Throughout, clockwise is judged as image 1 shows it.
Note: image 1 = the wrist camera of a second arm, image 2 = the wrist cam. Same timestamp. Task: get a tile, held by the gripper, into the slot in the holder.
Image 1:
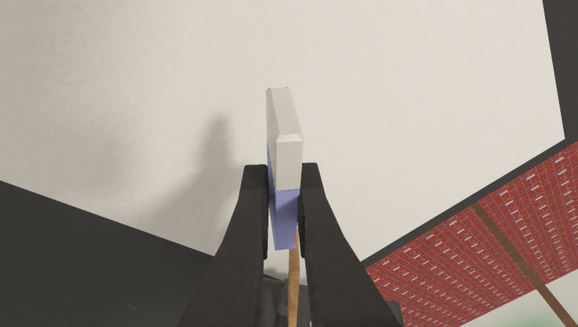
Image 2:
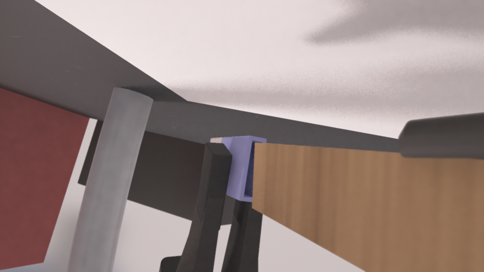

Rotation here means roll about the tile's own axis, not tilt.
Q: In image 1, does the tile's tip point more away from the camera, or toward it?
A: toward
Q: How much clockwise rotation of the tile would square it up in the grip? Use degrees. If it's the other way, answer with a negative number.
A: 9
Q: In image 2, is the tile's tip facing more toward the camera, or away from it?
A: away
